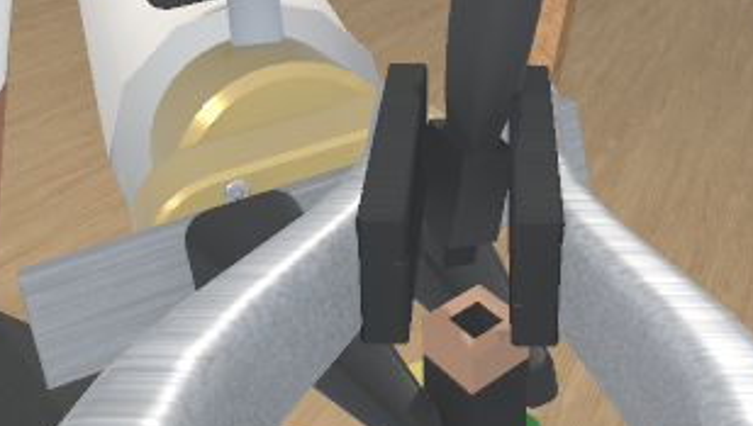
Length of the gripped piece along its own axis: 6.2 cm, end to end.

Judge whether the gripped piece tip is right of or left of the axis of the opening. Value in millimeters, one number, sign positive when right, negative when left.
-3.6
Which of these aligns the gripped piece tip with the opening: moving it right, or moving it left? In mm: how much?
3.6 mm right
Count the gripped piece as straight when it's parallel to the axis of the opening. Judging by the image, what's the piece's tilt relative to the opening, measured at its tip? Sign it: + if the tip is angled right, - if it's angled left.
-9°
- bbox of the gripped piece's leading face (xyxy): [424, 244, 474, 269]
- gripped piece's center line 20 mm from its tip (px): (473, 122)
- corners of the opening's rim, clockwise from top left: (448, 318), (477, 300), (503, 320), (474, 339)
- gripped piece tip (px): (449, 256)
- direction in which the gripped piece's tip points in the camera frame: [-0.17, 0.95, 0.27]
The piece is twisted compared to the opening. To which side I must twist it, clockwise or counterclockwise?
Counterclockwise
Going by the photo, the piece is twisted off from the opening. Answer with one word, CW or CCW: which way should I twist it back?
CCW
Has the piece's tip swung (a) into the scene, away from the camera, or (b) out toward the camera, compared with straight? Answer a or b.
b
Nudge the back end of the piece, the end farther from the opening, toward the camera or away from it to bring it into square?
Toward the camera
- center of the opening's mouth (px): (476, 319)
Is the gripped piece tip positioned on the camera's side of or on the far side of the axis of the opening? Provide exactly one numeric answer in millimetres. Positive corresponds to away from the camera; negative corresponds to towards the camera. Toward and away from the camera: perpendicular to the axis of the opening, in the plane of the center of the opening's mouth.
4.6
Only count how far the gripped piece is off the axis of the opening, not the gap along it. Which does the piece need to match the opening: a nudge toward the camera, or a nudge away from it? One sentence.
It needs a nudge toward the camera.
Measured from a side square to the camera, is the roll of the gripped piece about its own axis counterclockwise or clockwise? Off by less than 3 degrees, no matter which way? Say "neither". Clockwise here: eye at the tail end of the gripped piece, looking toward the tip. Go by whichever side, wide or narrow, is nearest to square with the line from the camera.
counterclockwise
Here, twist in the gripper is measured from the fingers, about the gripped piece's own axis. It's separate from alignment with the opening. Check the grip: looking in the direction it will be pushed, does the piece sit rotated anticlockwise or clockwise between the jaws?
It sits rotated anticlockwise between the jaws.
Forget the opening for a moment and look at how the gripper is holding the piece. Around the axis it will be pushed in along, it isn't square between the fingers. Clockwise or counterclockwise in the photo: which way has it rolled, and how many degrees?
counterclockwise, 30 degrees
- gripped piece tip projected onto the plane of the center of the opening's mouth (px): (449, 297)
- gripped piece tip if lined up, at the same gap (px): (476, 278)
